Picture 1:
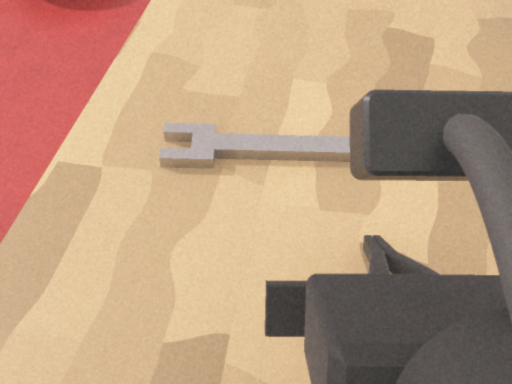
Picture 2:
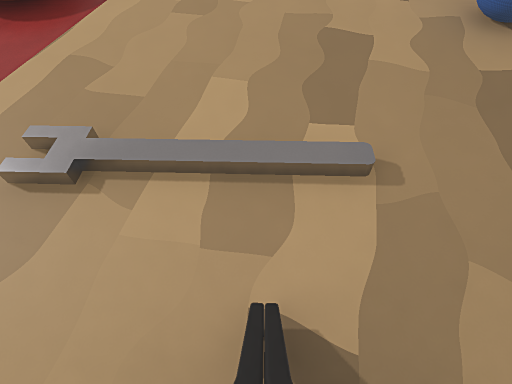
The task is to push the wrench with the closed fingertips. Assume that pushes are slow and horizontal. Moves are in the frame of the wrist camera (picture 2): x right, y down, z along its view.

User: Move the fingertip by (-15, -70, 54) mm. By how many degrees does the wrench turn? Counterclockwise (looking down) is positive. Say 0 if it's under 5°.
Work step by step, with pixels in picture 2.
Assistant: The push goes from (264, 315) to (231, 134).
In picture 2, it goes mostly up.
The center of mass is at (174, 155).
The push's line passes right of the center of mass.
Pushing up, right of the center of mass, turns it counterclockwise.
Answer: 17

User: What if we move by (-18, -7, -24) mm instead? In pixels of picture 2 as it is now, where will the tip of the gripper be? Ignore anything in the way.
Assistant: (194, 325)

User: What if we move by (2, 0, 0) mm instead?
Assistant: (271, 315)

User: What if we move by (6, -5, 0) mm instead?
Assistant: (283, 301)
